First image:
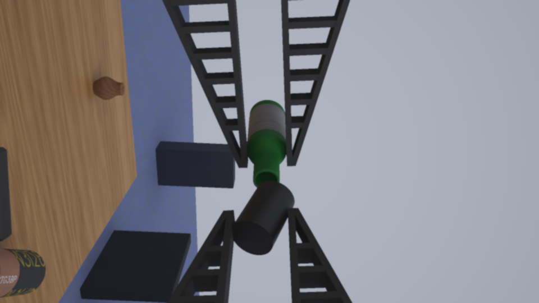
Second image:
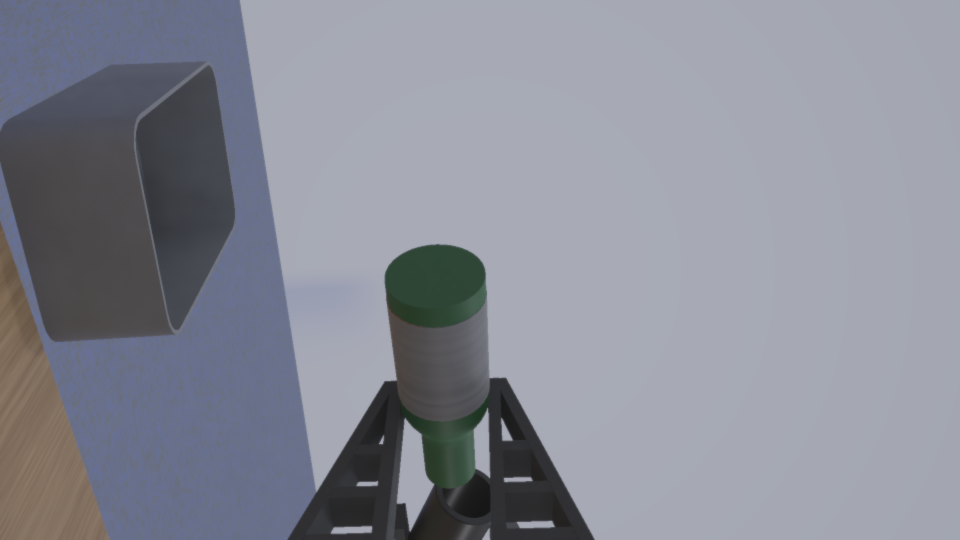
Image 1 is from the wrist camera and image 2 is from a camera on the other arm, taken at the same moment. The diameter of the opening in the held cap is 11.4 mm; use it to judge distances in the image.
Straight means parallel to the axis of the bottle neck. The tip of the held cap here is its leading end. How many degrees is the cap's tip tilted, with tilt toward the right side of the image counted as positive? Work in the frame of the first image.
21°
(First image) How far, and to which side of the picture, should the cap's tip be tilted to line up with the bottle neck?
21° to the left
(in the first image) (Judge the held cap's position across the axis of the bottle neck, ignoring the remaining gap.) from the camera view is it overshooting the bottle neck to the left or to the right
to the right
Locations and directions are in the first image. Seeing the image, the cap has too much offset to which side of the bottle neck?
The right
